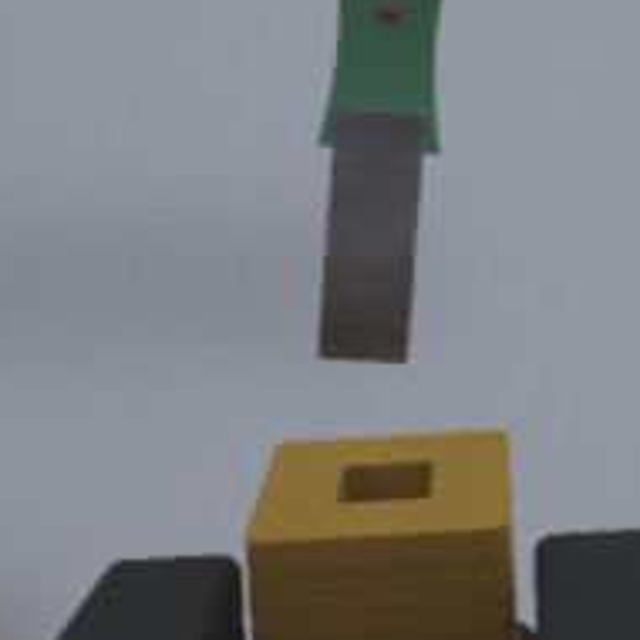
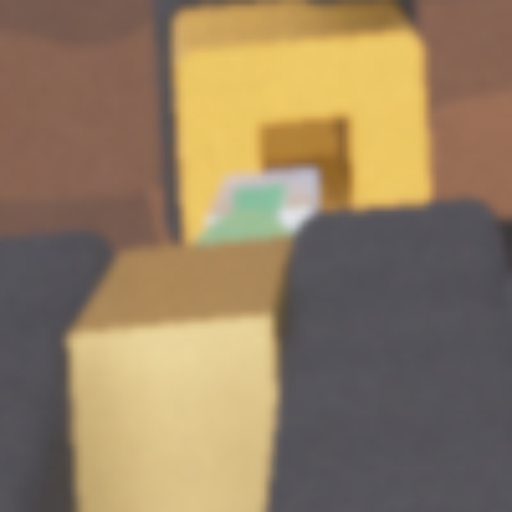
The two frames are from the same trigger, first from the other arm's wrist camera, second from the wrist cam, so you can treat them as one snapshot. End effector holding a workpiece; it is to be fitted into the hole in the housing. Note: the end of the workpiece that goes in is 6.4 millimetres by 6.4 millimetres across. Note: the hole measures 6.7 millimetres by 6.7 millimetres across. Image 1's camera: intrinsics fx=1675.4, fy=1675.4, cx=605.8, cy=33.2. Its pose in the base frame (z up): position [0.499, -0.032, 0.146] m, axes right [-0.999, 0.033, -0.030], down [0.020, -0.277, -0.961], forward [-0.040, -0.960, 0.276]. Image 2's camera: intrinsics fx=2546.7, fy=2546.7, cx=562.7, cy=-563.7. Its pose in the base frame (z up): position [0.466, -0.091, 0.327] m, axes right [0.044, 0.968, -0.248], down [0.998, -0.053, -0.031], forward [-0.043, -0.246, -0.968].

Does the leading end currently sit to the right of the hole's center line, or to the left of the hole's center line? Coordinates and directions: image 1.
Left
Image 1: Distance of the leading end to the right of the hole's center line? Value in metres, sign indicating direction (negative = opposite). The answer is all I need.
-0.001
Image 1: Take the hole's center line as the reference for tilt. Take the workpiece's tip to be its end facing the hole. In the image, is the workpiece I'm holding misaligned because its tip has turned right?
No
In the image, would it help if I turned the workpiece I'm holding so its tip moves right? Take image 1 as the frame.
Yes
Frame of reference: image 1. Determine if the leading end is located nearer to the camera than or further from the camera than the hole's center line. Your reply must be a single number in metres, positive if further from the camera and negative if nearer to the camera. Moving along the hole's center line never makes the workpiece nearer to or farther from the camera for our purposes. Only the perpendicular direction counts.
0.003
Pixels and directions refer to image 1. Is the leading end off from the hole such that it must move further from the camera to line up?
No
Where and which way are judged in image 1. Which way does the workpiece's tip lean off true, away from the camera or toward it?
Toward
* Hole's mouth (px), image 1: (385, 481)
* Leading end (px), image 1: (365, 352)
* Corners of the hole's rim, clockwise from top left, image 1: (343, 466), (433, 461), (429, 498), (334, 503)
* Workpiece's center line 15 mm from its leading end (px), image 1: (379, 149)
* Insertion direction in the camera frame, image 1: [0.04, 0.99, 0.14]
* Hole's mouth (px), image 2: (306, 164)
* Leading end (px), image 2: (275, 218)
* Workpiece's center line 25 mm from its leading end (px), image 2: (254, 286)
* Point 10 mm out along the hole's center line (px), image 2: (316, 201)
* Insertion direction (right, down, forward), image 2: [-0.17, 0.03, 0.99]
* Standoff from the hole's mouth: 0.009 m
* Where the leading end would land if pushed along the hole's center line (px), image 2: (268, 185)
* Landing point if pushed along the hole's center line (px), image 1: (371, 467)
